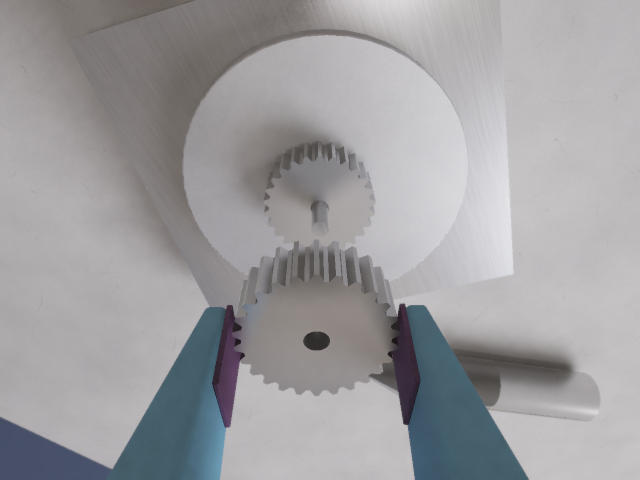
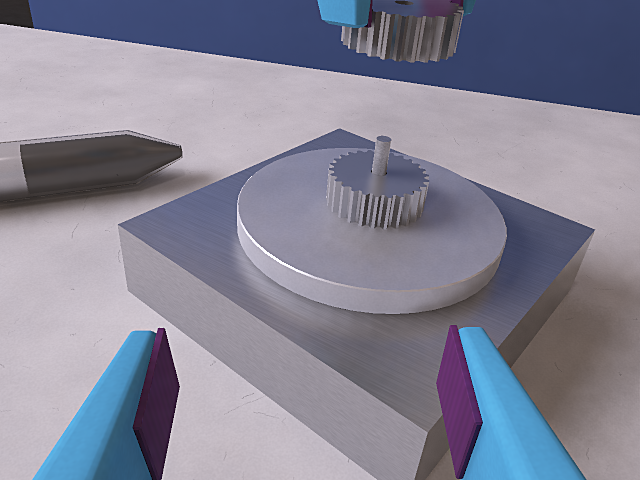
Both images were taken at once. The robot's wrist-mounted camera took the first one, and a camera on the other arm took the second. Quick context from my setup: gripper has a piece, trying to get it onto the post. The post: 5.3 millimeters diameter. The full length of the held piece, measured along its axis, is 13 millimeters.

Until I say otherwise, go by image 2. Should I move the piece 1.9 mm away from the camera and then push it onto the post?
No. That move goes the wrong way. Move the piece 1.9 mm toward the camera. Then push it straight on.
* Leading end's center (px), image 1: [316, 302]
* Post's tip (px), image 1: [320, 229]
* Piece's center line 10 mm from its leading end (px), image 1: [316, 331]
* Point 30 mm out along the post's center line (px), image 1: [321, 292]
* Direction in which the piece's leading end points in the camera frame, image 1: [-0.02, -0.53, 0.84]
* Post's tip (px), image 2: [383, 138]
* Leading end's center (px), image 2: [397, 44]
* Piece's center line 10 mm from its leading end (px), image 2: [402, 12]
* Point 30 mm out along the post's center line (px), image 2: [396, 53]
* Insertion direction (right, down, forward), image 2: [-0.07, 0.82, 0.57]
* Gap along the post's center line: 32.2 mm
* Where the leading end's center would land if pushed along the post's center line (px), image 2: [384, 136]
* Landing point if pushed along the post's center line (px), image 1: [315, 233]
